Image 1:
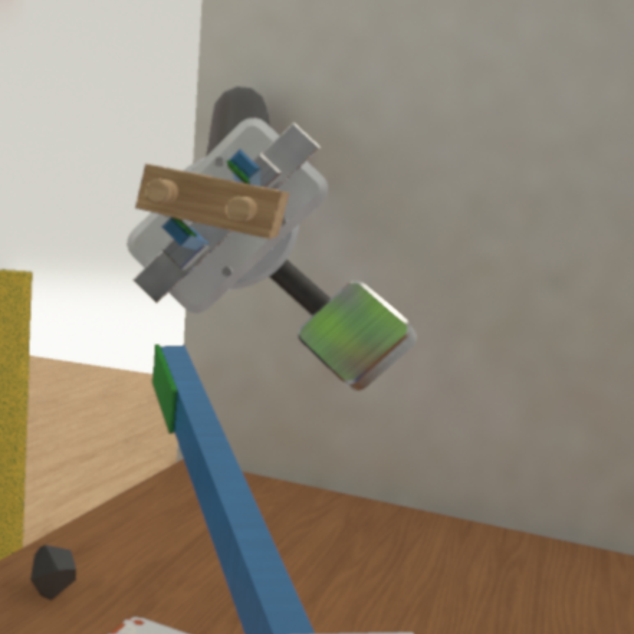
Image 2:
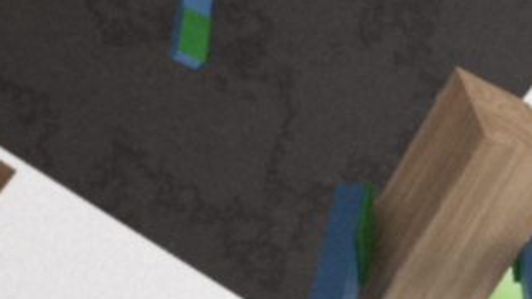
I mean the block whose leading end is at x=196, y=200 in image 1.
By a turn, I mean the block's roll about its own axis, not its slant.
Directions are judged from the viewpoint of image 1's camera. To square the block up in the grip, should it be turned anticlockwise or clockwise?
Clockwise
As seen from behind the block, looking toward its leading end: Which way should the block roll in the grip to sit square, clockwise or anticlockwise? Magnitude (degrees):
31° anticlockwise
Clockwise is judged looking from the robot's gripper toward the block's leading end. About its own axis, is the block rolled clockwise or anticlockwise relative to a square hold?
Clockwise
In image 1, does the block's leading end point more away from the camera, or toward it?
Toward
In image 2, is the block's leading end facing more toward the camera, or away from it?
Away
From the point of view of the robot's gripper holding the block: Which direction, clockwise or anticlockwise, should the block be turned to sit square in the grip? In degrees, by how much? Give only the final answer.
31° anticlockwise
